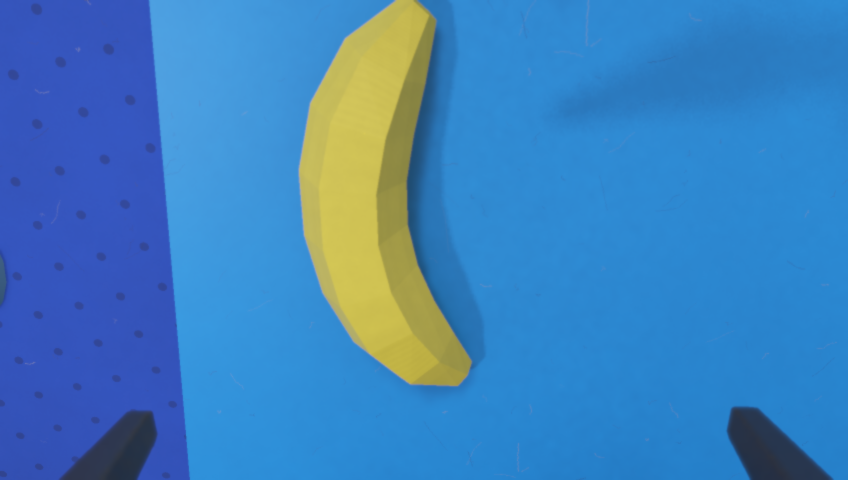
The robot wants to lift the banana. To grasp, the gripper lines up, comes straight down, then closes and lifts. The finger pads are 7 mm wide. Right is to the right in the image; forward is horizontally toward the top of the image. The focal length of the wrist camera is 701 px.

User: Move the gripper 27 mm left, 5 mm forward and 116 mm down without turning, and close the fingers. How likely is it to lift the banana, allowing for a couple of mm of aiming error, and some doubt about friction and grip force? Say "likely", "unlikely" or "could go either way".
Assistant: could go either way

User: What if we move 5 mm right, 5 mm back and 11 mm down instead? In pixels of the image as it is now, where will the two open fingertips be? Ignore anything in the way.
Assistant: [206, 411] and [730, 407]

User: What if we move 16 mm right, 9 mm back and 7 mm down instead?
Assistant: [258, 439] and [791, 436]
